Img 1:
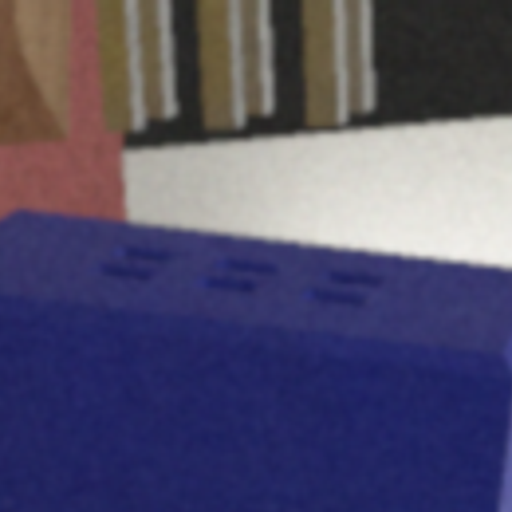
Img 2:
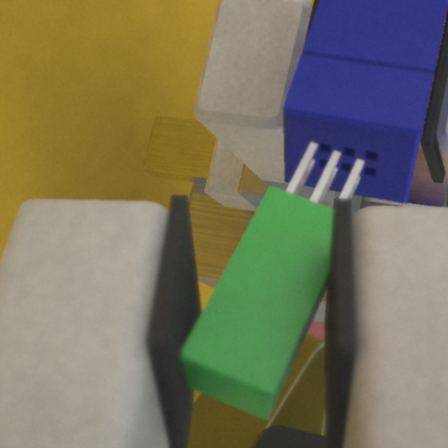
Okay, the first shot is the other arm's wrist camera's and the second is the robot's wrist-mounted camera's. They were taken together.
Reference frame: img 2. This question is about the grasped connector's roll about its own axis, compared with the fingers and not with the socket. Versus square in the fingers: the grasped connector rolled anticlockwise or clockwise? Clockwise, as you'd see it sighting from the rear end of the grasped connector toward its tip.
Clockwise

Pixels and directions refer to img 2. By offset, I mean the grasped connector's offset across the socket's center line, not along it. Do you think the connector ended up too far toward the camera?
Yes

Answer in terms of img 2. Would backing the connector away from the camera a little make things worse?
No

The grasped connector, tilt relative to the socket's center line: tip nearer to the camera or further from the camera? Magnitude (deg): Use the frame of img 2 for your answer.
Nearer, 1°

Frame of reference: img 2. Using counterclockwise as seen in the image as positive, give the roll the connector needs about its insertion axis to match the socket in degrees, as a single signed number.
6

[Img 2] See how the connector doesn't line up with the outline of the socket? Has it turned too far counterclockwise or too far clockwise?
clockwise

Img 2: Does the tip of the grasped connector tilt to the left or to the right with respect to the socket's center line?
Right

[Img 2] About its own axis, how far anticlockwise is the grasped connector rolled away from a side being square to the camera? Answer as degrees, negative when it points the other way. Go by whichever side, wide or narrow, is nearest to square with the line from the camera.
+9

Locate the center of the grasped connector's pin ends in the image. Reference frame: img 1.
x=239, y=119

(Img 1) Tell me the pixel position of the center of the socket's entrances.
x=238, y=274

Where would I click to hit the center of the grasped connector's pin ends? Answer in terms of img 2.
x=335, y=161

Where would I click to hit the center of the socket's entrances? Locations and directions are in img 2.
x=347, y=160

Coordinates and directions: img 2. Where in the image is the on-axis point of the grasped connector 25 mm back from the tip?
x=238, y=362

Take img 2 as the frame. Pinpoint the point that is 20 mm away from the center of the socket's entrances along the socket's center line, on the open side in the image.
x=305, y=314

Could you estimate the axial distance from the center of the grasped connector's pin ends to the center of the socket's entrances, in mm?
3.1 mm

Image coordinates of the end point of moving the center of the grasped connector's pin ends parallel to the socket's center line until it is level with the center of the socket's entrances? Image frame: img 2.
x=341, y=140

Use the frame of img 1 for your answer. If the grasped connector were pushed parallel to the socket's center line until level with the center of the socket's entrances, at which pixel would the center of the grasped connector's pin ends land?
x=228, y=250
